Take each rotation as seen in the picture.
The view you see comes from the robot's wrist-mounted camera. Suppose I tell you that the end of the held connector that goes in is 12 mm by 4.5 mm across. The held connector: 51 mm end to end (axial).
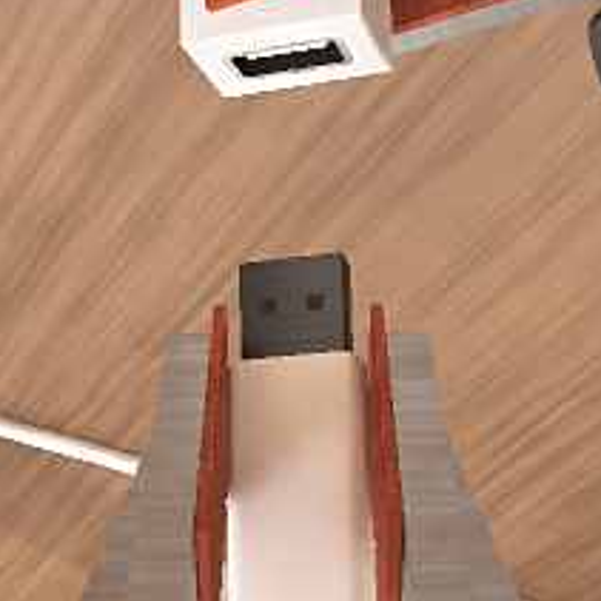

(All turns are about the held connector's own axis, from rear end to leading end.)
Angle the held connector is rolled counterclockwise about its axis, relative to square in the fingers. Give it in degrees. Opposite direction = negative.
13

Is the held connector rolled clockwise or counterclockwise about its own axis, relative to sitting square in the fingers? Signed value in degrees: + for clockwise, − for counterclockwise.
-13
